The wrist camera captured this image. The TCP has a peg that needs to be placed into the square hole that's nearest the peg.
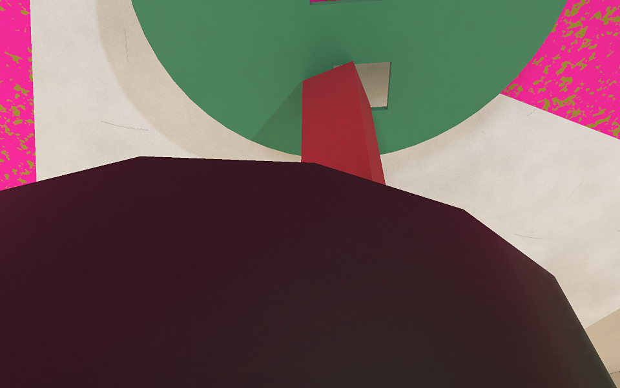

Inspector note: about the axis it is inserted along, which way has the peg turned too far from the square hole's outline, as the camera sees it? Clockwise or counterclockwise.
counterclockwise

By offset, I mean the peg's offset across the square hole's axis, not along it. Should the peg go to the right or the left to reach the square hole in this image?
The right

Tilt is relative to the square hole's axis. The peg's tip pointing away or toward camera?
away

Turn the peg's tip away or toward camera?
toward

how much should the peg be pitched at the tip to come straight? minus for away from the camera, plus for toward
+4°
